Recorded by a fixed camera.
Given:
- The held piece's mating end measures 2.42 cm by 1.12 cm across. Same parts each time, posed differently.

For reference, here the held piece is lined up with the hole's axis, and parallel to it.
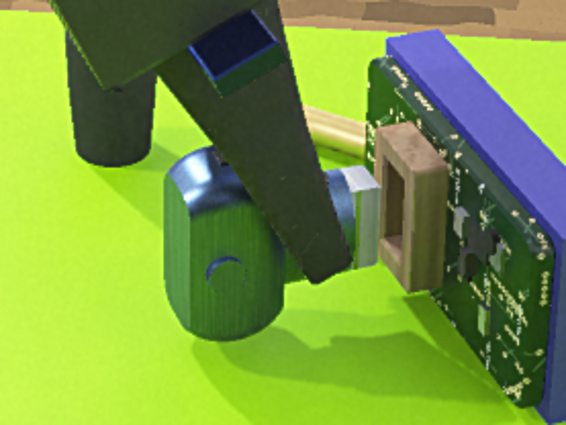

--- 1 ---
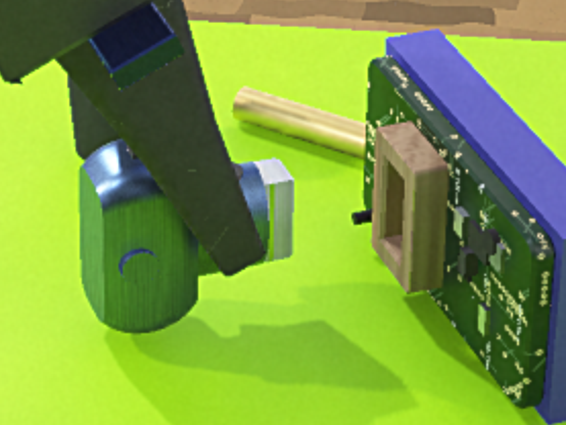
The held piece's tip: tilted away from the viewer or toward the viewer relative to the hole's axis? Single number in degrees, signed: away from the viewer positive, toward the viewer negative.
0
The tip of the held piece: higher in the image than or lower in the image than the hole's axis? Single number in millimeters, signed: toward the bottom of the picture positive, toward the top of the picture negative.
-6
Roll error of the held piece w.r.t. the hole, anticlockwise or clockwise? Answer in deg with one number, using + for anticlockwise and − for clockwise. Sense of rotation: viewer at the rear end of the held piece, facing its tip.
0
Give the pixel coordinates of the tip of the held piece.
[286, 207]
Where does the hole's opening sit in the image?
[391, 210]
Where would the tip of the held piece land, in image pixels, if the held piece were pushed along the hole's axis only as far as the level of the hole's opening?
[374, 190]
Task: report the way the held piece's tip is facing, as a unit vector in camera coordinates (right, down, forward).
[0.95, -0.15, 0.27]
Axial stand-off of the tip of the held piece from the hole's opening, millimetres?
25 mm
